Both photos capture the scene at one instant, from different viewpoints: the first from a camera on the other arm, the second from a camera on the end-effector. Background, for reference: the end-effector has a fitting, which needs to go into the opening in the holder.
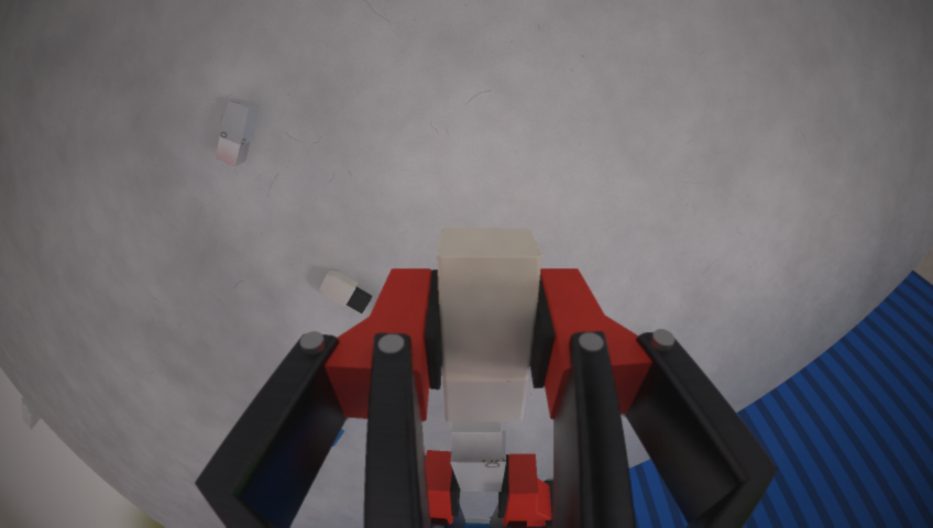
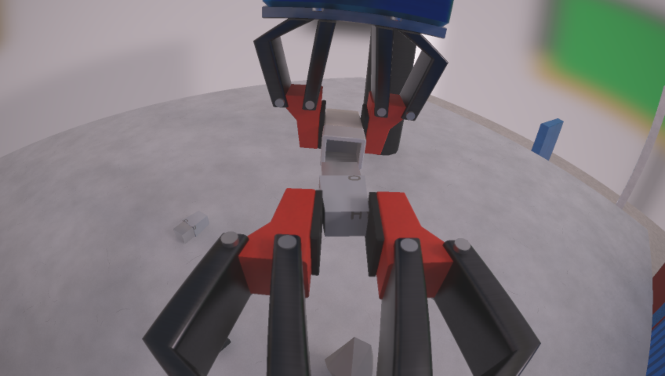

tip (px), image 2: [338, 172]
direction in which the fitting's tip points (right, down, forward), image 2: [-0.05, -0.53, 0.85]
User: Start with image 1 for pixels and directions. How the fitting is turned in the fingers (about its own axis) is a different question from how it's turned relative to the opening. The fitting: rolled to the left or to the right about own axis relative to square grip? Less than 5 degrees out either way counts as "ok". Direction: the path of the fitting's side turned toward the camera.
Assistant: ok
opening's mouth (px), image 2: [342, 153]
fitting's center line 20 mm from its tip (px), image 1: [479, 456]
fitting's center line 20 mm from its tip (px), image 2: [342, 198]
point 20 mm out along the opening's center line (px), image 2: [343, 174]
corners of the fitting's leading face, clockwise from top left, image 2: [322, 161], [356, 162], [354, 183], [321, 183]
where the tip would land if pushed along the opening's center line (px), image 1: [477, 391]
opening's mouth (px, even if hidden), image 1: [483, 400]
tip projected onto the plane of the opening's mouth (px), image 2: [338, 160]
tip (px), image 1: [476, 419]
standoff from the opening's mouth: 12 mm
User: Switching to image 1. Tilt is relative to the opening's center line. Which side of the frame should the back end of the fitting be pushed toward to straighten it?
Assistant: Left
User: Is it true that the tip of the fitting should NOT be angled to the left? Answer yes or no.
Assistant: yes
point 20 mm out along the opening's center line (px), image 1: [481, 444]
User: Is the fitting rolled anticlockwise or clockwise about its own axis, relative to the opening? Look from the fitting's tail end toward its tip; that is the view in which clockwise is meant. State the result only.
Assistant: anticlockwise
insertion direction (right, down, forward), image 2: [0.02, -0.53, 0.85]
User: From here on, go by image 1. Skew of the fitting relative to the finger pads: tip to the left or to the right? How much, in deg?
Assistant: left, 4 degrees
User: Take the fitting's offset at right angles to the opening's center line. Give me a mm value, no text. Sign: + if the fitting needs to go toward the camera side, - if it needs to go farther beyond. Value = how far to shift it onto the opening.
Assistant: 4
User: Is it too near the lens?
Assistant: No
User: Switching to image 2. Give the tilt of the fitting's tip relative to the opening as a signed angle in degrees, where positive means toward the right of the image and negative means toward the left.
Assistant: -4°
